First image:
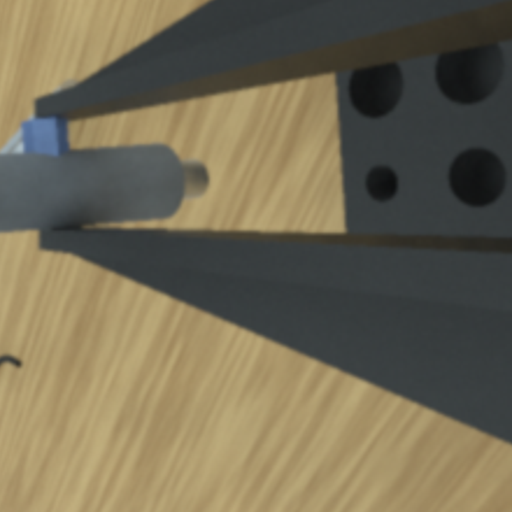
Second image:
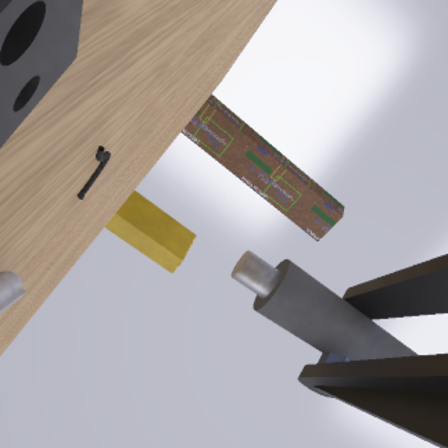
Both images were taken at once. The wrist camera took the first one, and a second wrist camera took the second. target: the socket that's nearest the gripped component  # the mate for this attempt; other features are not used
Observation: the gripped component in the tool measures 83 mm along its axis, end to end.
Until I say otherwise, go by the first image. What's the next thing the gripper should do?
Tilt the gripped component's back end 2 deg toward the top of the picture, pivoting on its tip. Move the gripped component 2.6 mm toward the bottom of the picture. Then guide it straight in.
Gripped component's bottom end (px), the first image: [196, 178]
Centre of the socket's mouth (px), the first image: [381, 183]
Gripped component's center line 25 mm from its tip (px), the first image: [110, 185]
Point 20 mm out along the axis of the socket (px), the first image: [331, 184]
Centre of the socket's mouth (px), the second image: [26, 93]
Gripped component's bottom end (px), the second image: [239, 263]
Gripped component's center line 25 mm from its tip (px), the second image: [309, 310]
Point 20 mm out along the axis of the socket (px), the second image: [101, 149]
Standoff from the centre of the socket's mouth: 65.2 mm
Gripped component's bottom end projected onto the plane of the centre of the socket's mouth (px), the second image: [19, 102]
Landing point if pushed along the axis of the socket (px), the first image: [379, 173]
